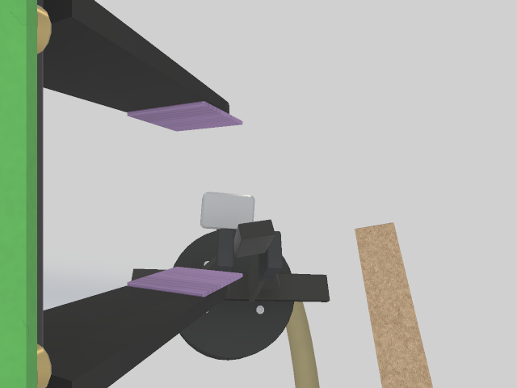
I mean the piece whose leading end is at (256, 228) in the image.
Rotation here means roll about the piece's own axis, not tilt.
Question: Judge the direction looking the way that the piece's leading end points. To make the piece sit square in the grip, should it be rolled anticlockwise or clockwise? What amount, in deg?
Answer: anticlockwise, 12°
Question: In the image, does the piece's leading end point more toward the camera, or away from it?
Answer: toward
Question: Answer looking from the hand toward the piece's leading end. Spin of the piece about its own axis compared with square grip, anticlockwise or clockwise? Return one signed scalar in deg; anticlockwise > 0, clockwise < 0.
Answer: -12
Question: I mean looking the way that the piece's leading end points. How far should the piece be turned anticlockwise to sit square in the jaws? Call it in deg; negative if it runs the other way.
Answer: 12
